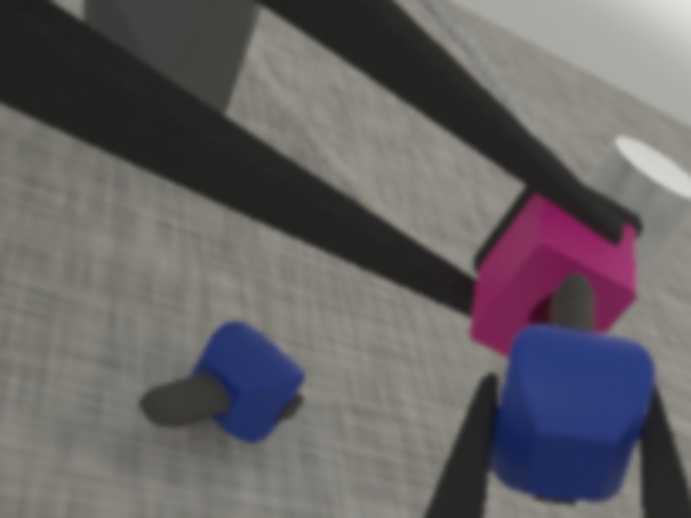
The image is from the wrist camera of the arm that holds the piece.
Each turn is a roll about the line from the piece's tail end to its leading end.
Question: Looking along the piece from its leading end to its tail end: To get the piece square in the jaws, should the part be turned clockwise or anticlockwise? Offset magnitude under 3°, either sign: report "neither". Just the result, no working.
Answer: Clockwise

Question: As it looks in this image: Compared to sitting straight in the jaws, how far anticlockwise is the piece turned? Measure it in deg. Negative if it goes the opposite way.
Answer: -9

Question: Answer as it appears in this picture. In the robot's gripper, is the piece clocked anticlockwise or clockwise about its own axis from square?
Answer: Clockwise
